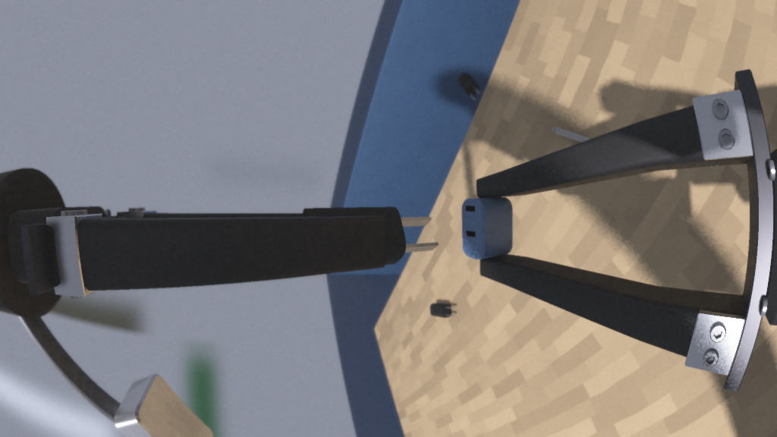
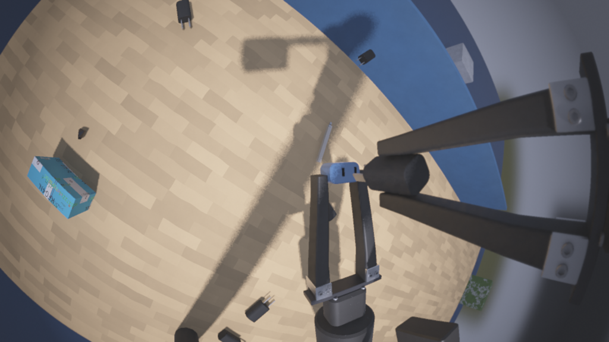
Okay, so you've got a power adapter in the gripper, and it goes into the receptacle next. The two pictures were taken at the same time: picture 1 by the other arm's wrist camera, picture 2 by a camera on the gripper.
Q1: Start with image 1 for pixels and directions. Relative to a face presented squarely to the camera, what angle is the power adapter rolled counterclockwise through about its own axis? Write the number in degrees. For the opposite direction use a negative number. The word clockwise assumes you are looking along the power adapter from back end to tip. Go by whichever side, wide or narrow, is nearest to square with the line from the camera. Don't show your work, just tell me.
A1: 23

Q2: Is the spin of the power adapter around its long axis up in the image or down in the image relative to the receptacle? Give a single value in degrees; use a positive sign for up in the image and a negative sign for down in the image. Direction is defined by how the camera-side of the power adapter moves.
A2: 30

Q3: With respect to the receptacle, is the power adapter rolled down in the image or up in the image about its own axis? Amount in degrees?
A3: 30° up

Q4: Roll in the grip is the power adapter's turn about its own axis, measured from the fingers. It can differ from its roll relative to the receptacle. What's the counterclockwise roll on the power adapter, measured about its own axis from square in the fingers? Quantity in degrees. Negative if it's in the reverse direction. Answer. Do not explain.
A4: 30

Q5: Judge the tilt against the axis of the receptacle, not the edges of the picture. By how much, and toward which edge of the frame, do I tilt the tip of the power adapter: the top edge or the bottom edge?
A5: 2° toward the top edge

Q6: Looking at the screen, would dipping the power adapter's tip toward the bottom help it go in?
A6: No
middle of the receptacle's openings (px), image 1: [470, 221]
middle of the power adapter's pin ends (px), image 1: [432, 233]
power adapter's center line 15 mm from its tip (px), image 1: [402, 235]
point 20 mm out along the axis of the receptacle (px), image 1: [436, 224]
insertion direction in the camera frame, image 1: [0.93, -0.07, 0.36]
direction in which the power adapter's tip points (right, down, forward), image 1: [0.93, -0.03, 0.36]
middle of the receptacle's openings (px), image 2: [349, 171]
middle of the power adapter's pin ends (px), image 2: [360, 172]
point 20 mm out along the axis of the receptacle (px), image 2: [362, 172]
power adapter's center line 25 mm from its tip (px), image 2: [381, 173]
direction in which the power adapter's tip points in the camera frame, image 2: [-0.39, -0.02, 0.92]
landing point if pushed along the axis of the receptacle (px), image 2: [345, 171]
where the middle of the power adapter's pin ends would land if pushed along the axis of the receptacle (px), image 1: [470, 229]
